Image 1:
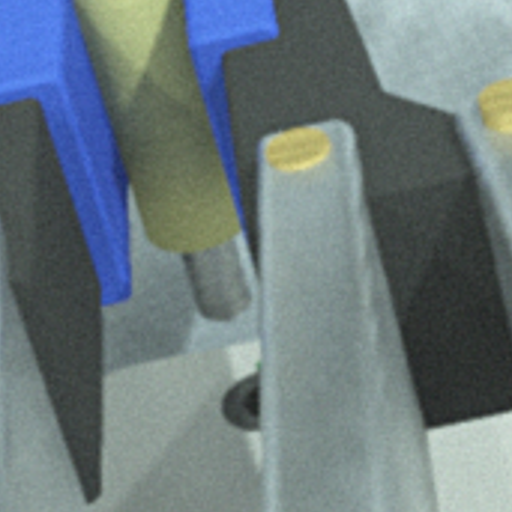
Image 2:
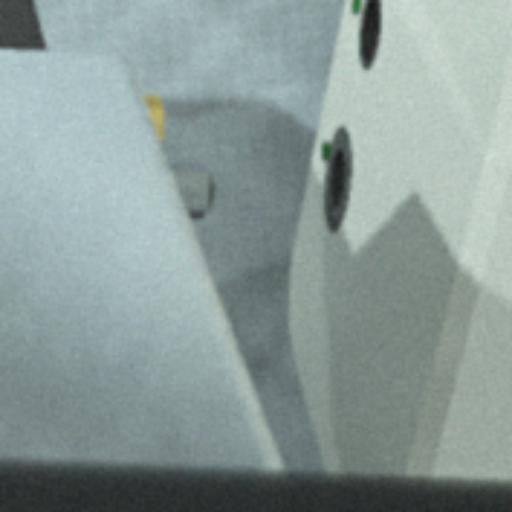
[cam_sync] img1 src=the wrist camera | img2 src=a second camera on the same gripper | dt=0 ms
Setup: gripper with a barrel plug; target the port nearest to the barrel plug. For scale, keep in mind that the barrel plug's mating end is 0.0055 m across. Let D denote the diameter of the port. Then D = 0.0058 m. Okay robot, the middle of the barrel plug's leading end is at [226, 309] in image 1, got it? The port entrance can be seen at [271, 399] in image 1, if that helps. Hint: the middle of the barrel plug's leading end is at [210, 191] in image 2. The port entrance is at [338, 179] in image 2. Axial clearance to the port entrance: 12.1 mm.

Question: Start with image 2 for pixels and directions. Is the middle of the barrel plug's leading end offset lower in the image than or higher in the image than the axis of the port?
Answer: lower
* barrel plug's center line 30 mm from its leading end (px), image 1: [148, 51]
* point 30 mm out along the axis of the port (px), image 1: [209, 141]
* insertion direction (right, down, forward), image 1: [0.23, 0.92, 0.32]
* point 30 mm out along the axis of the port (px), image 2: [27, 145]
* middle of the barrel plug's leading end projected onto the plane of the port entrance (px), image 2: [336, 204]
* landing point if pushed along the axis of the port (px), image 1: [251, 410]
